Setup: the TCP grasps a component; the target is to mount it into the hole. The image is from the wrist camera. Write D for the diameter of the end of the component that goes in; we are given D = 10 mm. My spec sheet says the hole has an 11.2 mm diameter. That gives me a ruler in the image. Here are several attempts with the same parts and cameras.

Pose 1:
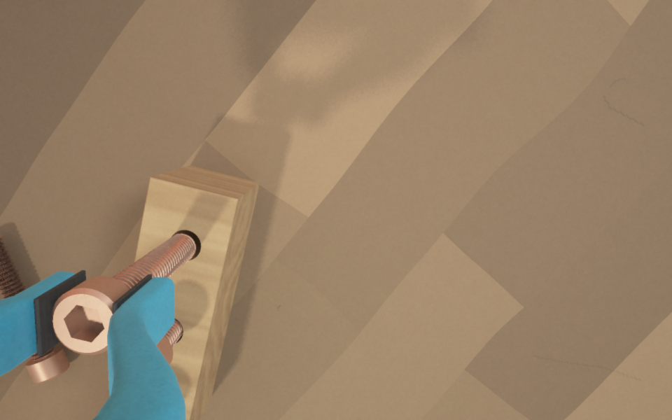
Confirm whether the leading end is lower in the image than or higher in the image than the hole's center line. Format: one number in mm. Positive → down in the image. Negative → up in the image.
0.0

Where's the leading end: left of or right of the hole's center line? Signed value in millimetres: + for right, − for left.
-0.3

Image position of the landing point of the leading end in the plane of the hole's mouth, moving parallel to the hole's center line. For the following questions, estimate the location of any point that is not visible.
(184, 245)

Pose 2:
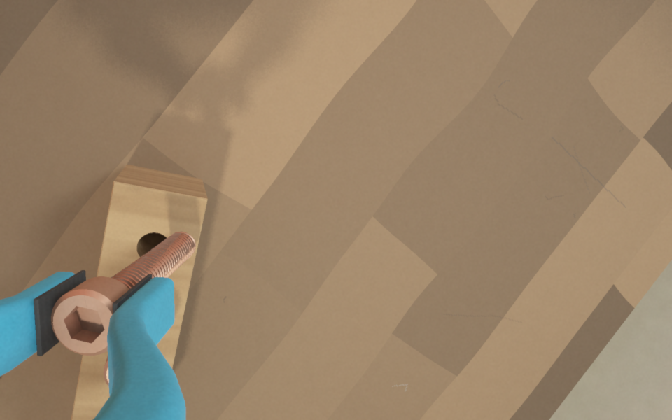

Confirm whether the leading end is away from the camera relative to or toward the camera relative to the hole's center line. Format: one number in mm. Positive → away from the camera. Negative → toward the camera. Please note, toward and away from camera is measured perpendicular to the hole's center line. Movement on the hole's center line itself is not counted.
-2.9

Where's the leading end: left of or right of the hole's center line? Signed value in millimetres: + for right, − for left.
9.3

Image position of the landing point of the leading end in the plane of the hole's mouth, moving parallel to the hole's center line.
(182, 241)

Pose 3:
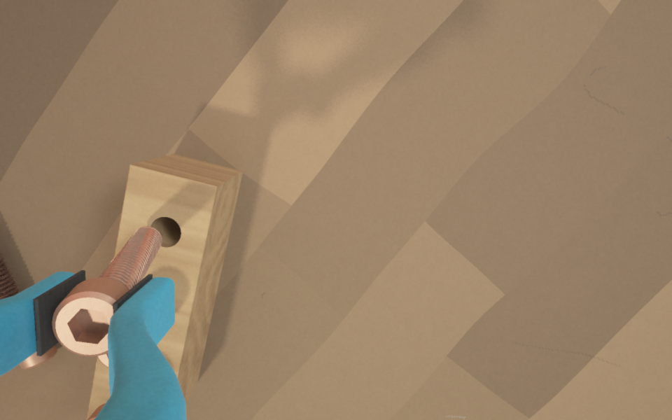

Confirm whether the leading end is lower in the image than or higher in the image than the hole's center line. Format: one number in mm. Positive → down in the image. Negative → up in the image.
1.1

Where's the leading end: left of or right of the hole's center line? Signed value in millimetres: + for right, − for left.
-4.0

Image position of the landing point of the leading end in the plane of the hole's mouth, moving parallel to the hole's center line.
(154, 235)

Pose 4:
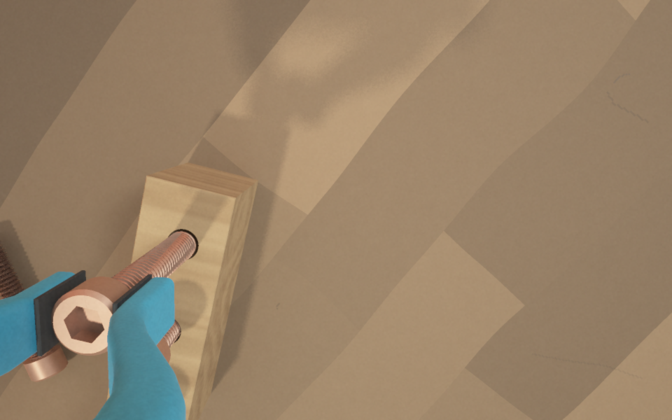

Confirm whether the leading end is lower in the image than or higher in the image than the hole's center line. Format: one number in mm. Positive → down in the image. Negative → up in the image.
0.0

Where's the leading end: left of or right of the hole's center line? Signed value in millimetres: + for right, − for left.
0.0

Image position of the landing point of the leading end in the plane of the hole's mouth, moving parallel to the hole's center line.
(182, 244)

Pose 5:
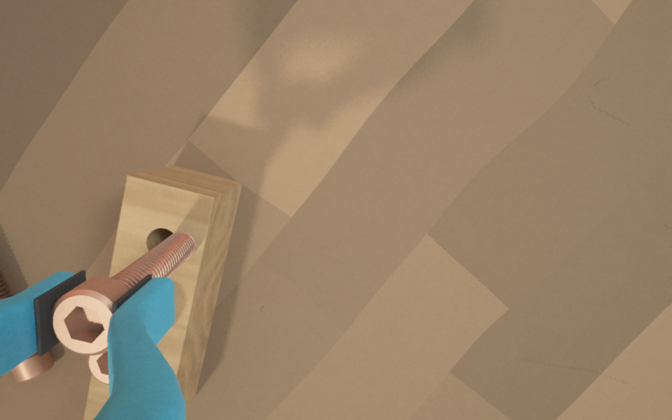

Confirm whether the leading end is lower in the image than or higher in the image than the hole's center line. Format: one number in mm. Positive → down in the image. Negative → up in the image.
-0.2

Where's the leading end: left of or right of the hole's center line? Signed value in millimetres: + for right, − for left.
7.9

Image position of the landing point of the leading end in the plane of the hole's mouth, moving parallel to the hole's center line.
(184, 243)

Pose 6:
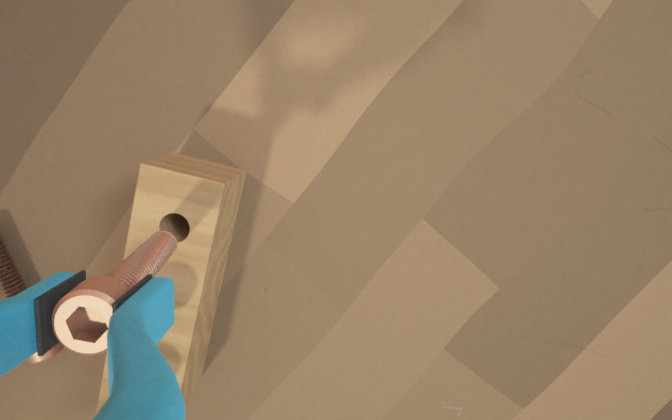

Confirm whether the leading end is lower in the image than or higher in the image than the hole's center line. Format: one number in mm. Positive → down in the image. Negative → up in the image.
2.9

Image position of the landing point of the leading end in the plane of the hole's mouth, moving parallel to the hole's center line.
(174, 235)

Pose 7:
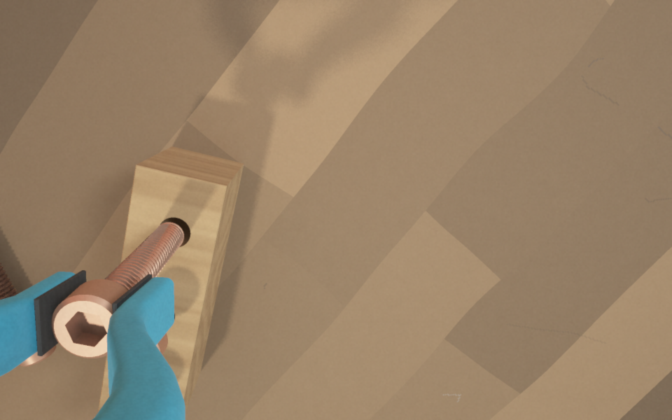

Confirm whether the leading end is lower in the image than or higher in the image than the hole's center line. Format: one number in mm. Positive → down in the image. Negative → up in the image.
0.0

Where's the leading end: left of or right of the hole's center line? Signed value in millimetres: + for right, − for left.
-0.6

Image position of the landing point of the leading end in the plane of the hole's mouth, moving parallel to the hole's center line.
(172, 232)

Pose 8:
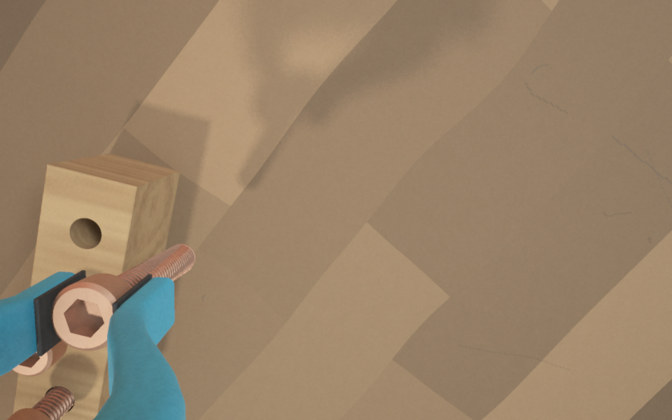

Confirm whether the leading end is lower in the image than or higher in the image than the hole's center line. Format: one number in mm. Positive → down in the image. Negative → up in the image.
8.3

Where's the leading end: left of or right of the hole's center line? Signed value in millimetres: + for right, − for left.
33.5

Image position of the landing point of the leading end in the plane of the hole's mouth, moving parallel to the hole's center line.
(183, 256)
